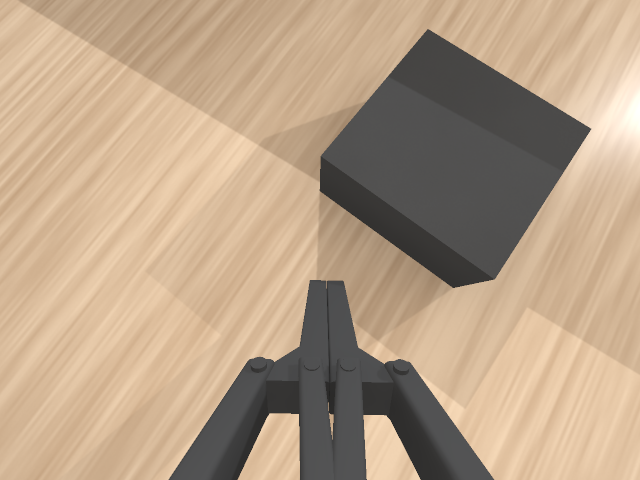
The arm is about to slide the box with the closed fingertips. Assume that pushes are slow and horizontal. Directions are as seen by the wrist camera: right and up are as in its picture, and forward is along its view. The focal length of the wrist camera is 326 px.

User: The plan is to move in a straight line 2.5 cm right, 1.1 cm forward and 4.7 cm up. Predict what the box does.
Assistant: It slides, and turns clockwise by about 10° (seen from above).

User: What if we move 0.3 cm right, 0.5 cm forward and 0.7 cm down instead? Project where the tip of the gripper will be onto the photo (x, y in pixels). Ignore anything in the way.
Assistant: [331, 307]
